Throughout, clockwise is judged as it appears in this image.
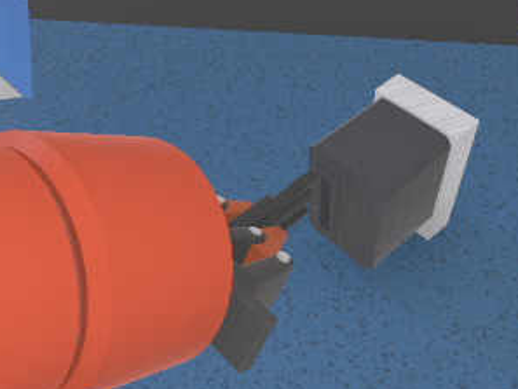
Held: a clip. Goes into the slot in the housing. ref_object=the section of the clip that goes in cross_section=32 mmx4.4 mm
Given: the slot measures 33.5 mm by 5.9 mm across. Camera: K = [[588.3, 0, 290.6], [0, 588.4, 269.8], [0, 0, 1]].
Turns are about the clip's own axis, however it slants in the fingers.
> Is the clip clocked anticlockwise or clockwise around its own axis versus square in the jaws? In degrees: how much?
9° clockwise
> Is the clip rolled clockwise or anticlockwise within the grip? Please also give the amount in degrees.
9° clockwise
